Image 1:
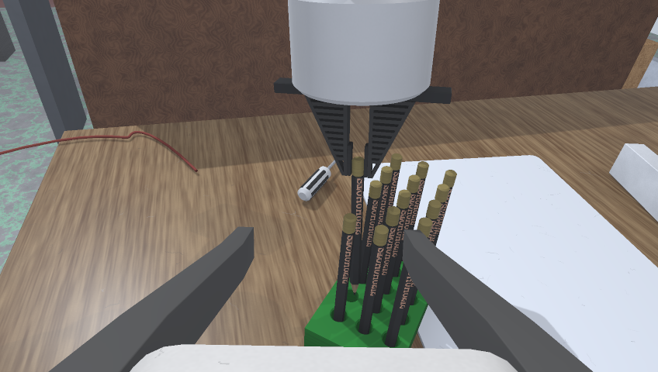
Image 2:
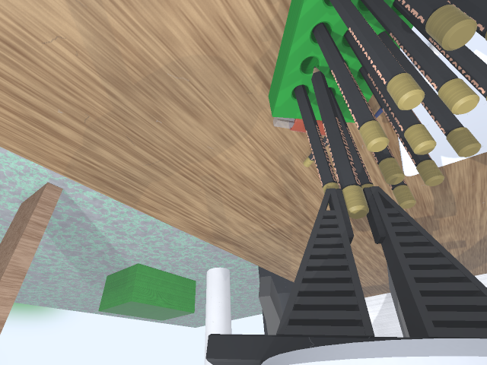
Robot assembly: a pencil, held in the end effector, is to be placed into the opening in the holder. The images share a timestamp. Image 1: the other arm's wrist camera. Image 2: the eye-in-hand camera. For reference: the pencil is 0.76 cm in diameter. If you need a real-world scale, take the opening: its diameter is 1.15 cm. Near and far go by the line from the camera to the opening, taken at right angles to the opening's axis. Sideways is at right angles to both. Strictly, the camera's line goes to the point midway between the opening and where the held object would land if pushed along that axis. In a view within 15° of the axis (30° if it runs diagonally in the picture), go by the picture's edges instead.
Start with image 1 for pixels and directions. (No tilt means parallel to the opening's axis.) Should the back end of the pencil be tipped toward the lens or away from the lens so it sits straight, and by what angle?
Toward the lens, 5°

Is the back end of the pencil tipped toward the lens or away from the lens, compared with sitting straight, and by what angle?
Away from the lens, 5°

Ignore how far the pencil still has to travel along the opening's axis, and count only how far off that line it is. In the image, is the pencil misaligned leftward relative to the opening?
No

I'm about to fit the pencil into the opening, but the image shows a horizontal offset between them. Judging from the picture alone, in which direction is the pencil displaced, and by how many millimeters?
Right, 2.5 mm.

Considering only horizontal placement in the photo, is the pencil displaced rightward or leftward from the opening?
It's displaced rightward.

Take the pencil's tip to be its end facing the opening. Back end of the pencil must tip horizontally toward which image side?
Right

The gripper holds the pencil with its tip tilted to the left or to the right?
The tip is tilted to the right.
